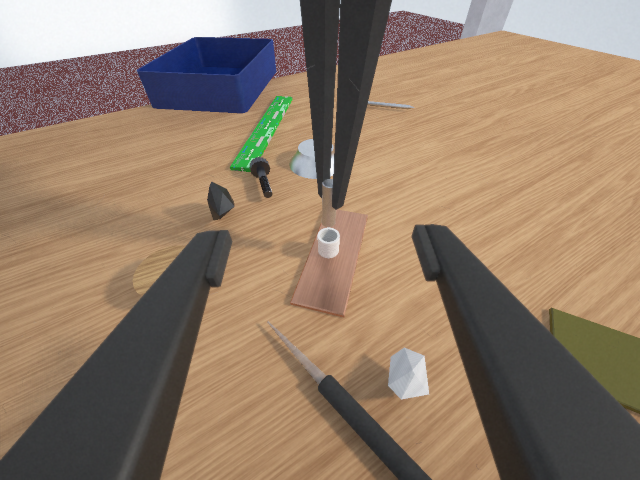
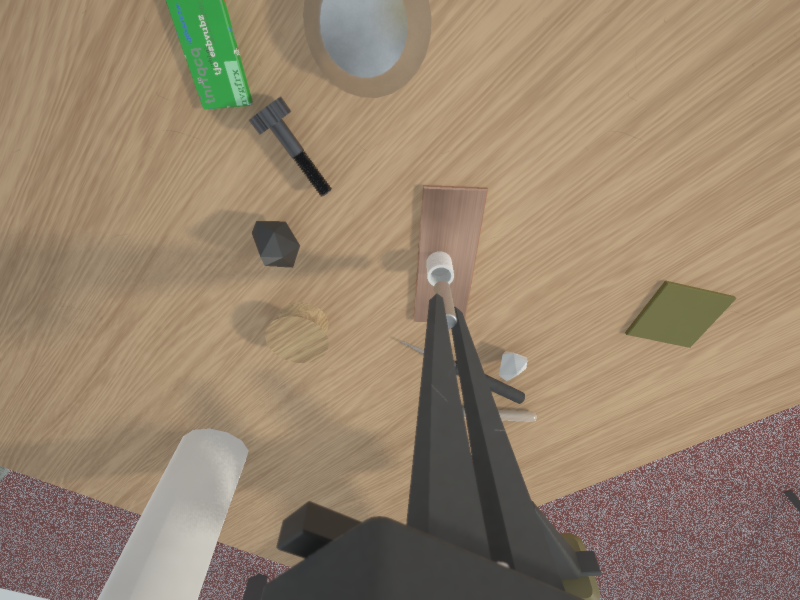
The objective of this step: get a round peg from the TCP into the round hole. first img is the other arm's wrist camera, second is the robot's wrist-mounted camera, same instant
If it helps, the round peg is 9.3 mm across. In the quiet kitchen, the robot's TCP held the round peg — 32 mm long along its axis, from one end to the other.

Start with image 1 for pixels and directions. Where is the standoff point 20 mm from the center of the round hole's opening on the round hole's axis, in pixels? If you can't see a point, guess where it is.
(329, 214)
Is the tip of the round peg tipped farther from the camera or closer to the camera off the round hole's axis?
Closer
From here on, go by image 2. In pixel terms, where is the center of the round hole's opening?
(440, 276)
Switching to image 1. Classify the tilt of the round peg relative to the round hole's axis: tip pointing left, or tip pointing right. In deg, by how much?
Left, 1.0 degrees
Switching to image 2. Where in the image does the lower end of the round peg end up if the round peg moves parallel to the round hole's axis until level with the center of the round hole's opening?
(440, 276)
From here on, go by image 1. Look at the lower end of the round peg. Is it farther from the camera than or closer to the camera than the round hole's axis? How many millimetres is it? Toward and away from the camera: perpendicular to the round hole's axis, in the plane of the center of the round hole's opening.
Farther, 0.3 mm
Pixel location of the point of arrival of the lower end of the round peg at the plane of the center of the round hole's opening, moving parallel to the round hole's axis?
(328, 235)
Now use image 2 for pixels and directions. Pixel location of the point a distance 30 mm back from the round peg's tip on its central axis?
(446, 319)
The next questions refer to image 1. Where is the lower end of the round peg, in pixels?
(328, 223)
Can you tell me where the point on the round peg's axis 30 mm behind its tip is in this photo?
(330, 185)
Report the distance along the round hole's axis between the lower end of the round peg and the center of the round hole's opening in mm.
11.8 mm
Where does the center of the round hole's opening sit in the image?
(328, 235)
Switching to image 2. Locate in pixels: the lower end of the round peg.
(441, 287)
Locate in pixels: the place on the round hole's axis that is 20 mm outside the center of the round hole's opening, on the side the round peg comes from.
(443, 296)
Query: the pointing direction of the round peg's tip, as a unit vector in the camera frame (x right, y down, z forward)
[0.00, -0.56, 0.83]
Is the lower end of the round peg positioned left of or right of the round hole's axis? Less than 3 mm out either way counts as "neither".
neither
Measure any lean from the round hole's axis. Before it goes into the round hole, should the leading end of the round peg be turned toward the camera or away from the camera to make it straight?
toward
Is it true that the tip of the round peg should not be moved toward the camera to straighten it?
No
